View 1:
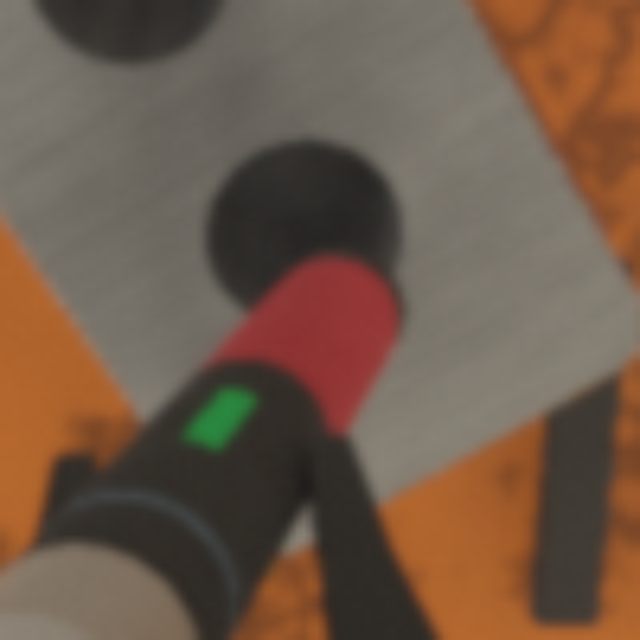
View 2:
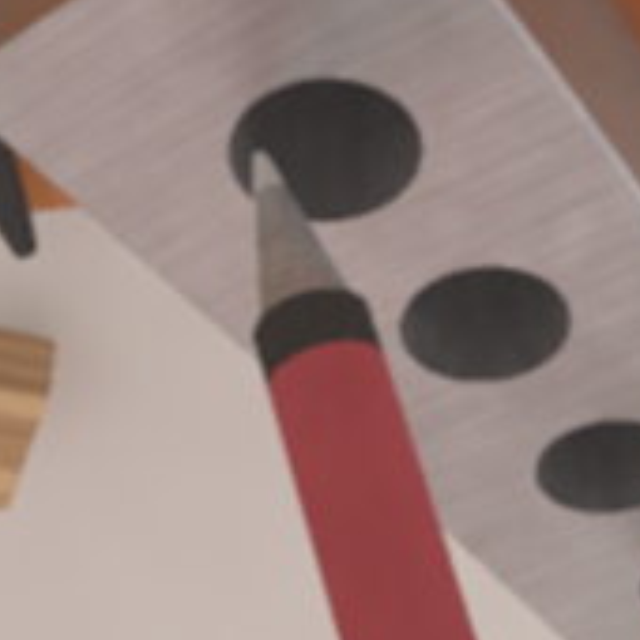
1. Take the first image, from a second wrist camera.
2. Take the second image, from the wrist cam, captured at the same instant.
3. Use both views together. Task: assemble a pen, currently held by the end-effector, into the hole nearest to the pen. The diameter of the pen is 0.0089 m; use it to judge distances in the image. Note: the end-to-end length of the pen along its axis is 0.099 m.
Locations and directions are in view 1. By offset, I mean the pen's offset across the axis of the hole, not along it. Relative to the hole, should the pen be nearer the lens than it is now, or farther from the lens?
Nearer
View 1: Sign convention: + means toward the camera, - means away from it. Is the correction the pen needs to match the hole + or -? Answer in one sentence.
The correction is +.
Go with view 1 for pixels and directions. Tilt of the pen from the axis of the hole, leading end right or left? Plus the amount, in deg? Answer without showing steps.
10° right
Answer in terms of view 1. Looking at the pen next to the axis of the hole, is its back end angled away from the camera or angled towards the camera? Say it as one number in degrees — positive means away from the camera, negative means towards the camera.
-13
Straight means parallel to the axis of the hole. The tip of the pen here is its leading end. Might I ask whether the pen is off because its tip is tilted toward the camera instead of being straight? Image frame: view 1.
No
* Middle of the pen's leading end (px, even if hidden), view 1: (371, 271)
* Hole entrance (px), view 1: (304, 235)
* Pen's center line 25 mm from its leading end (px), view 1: (327, 331)
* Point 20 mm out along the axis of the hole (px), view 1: (326, 324)
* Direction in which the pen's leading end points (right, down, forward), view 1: [0.23, -0.21, 0.95]
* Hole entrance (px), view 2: (325, 152)
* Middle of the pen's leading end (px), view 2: (259, 155)
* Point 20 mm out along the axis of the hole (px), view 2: (327, 327)
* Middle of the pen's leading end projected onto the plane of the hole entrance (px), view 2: (260, 136)
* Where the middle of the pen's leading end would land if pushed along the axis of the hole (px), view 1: (368, 261)
